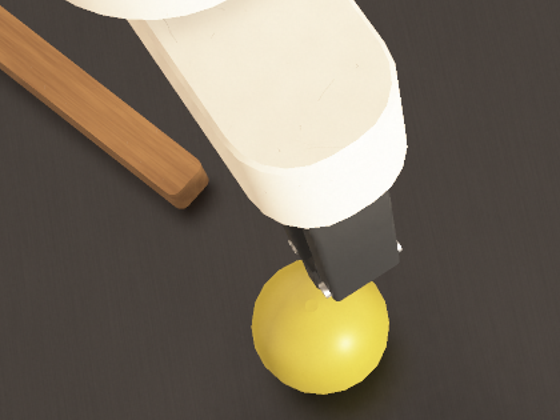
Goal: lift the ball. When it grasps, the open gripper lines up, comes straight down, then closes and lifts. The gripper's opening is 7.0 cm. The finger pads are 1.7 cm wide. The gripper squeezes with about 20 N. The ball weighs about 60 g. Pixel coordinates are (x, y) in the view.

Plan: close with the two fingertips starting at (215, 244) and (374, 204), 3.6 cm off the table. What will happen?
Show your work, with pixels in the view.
Way in: clear.
Between the pads: nothing. They close 0.8 cm to the side of it.
Answer: The fingers miss it, and close on air.
